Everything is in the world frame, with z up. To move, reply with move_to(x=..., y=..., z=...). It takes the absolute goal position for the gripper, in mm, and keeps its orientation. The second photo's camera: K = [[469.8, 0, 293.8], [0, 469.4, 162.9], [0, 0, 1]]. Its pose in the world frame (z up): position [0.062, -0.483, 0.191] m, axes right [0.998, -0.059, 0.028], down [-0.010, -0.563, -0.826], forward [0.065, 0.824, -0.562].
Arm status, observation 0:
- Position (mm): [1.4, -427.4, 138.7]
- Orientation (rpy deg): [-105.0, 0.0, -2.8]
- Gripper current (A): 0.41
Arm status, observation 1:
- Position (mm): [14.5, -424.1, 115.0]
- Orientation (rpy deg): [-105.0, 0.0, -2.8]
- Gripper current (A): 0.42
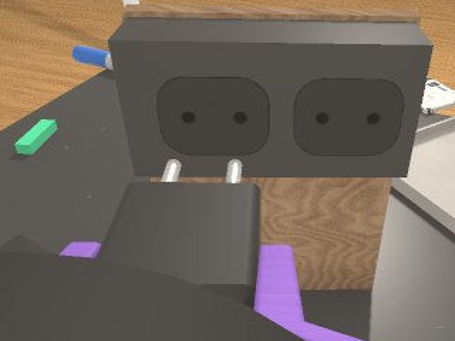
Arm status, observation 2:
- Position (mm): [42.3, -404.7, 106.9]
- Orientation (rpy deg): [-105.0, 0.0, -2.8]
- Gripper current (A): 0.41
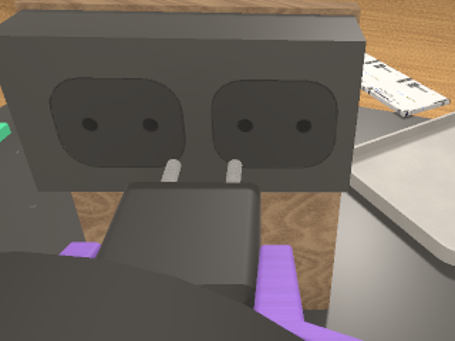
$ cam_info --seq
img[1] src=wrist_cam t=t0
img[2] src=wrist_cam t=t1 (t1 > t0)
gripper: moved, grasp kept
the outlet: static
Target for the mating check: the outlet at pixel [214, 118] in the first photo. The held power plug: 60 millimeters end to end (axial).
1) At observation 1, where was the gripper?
[14.5, -424.1, 115.0]
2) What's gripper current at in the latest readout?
0.41 A
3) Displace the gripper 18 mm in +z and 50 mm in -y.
move_to(x=42.3, y=-454.7, z=124.9)
